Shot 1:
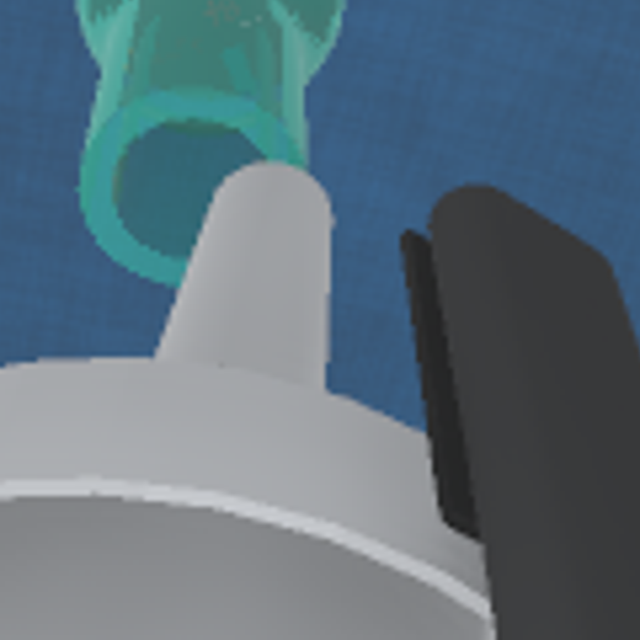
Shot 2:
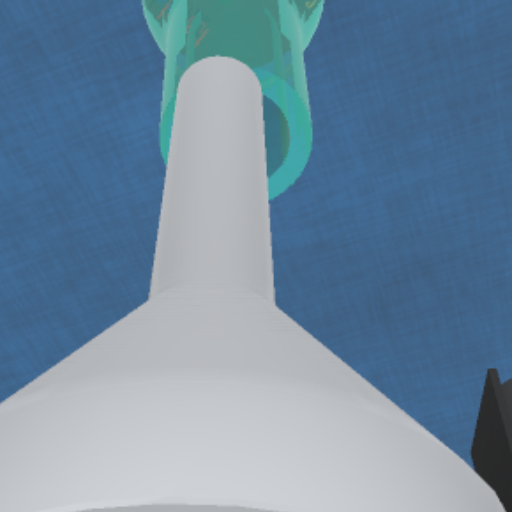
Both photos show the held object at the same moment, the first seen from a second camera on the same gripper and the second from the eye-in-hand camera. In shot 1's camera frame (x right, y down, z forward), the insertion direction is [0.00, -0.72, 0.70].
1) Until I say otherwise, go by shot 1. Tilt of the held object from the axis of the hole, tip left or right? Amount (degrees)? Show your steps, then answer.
Tip at (271, 217)
50 mm back along its center line: (213, 510)
If it were straight, that would be at (271, 556)
The difference has a component of 60.4 px left
At about 14.13 px/mm, that's 60.4 / 14.13 = 4.3 mm
Its back end leans asin(4.3 / 50) = 5° that way, so its tip points right
=> right, 5 degrees
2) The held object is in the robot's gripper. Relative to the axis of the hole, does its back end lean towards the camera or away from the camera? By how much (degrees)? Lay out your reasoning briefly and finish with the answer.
If it were straight, the held object would be seen about 29° from end-on
It's seen about 25° from end-on
Its back end leans 29 - 25 = 4° towards the camera, so its tip points away from the camera
=> towards, 4 degrees
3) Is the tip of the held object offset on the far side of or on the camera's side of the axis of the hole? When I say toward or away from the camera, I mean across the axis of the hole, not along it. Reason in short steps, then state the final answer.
Shot 1: tip at (271, 217), hole at (193, 191)
Shot 2: tip at (219, 95), hole at (235, 140)
Let g be the gap along the axis, d the offset away from shot 1's camera, and s the offset to the right in shot 1
s ≈ 7.6 mm
In shot 1 it looks 1.9 mm out along the axis: 0.47 g + 0.88 d - 0.05 s = 1.9
In shot 2 it looks -5.9 mm out along the axis: 0.48 g - 0.43 d - 0.77 s = -5.9
Solving: g = 1.5 mm, d = 1.8 mm
=> far side
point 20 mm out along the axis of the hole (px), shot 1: (184, 298)
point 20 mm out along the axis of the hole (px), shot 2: (237, 216)
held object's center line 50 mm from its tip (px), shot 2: (209, 360)
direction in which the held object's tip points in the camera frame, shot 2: [0.02, -0.80, 0.60]
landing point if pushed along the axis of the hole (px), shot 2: (219, 90)
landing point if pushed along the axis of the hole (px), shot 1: (271, 210)
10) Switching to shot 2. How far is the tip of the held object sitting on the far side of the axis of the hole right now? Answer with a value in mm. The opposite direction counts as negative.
-7.5
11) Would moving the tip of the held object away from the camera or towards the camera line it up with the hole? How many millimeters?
away, 7.5 mm
